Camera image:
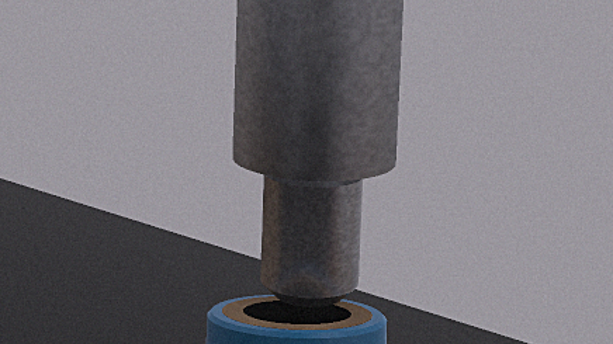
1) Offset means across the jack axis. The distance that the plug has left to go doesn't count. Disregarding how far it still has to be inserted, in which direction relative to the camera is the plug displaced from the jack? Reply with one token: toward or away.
away
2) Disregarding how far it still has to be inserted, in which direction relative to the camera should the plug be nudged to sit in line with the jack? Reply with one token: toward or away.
toward
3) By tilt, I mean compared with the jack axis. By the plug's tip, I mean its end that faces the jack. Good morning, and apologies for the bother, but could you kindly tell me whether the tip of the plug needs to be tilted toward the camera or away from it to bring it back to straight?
Toward
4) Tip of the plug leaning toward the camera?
No
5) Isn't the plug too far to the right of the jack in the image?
Yes
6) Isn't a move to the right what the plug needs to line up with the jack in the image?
No
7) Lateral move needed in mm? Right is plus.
-1 mm
